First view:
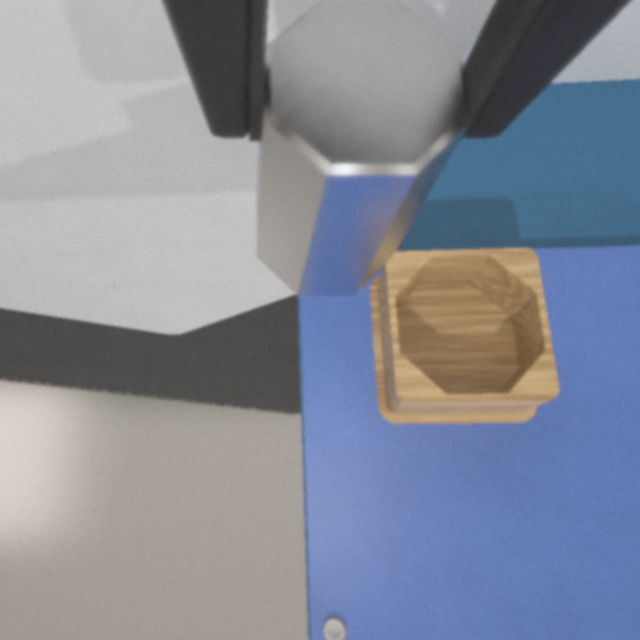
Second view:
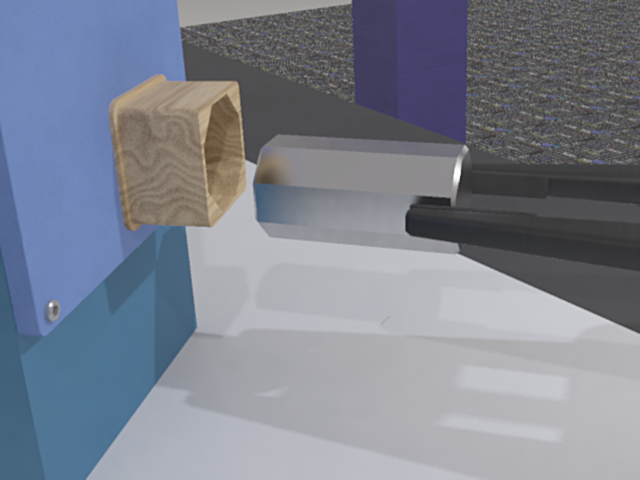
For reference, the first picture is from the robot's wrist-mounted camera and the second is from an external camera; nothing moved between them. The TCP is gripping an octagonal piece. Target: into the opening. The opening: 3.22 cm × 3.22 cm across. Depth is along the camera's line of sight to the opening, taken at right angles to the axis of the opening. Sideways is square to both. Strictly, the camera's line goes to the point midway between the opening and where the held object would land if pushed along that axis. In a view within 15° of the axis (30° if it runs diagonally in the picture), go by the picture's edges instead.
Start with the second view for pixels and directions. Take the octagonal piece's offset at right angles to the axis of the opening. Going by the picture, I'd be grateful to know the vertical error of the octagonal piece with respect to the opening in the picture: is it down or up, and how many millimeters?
Down, 10.0 mm
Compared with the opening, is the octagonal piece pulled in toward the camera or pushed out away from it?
Pushed out
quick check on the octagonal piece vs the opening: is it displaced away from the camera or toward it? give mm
away from the camera, 37.8 mm
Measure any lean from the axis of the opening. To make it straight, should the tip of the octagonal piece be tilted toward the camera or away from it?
The tip should be tilted 5° toward the camera.
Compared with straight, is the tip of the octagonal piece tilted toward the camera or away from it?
The tip is tilted 5° away from the camera.
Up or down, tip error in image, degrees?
Up 2°
